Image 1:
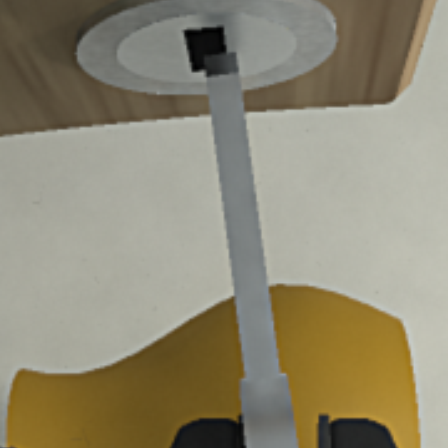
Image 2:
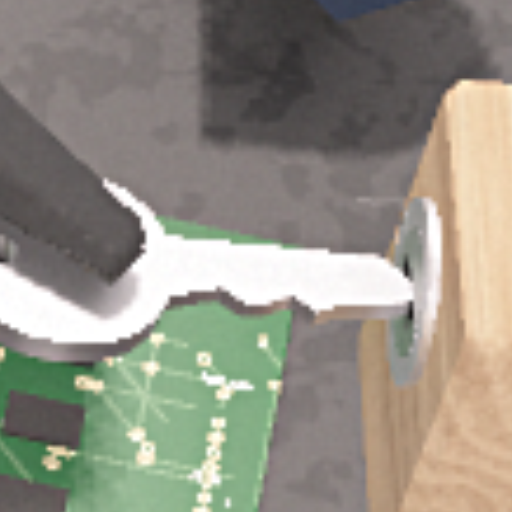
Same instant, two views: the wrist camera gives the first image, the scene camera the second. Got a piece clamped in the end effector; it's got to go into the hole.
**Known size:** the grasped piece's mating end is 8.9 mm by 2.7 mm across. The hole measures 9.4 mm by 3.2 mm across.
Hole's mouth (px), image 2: x=408, y=291
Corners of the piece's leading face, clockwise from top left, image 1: x=203, y=56, x=236, y=52, x=237, y=62, x=205, y=67
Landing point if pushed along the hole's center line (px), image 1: x=220, y=56
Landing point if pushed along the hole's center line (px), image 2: x=411, y=298
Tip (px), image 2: x=408, y=298
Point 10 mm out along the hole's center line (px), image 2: x=318, y=284

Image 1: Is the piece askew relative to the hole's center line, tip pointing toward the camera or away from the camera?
Toward

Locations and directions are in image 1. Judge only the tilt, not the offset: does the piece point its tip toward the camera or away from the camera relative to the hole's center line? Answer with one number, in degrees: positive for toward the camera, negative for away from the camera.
2
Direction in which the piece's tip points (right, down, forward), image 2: [1.00, 0.09, 0.02]
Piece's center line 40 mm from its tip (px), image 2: x=55, y=264
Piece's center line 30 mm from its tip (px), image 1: x=267, y=410

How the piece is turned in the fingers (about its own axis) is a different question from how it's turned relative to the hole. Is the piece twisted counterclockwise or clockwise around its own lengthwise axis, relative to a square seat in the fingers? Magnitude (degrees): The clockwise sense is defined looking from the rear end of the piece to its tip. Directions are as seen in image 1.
0 degrees

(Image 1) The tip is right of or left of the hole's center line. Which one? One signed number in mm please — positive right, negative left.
1.1
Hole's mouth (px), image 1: x=206, y=49
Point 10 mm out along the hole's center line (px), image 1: x=213, y=162
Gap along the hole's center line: 0.3 mm
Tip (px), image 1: x=220, y=59
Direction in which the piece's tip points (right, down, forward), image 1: [-0.13, -0.99, -0.03]

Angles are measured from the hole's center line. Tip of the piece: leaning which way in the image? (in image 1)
Left

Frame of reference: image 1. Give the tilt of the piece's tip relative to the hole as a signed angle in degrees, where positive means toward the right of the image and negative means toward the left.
-4°

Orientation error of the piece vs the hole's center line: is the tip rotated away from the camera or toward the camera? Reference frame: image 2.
Away
